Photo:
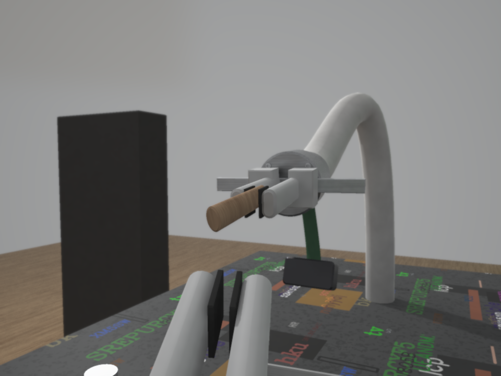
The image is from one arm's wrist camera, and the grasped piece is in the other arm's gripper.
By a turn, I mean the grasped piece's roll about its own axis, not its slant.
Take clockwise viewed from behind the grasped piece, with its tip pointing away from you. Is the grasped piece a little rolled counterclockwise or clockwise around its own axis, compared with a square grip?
clockwise
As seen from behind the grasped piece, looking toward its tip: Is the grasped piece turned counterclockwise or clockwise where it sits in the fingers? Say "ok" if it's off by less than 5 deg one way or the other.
clockwise
